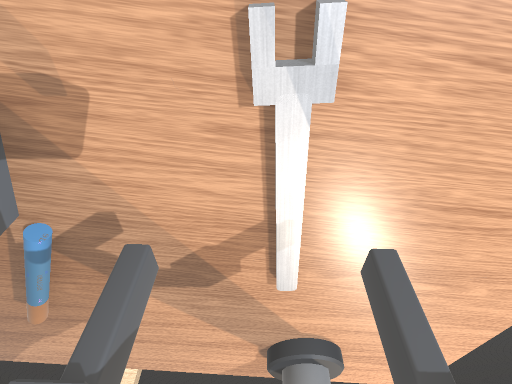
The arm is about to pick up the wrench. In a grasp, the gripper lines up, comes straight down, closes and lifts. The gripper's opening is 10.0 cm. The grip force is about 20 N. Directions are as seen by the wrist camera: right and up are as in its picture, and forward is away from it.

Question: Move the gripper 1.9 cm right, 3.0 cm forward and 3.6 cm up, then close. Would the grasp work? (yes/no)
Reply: yes
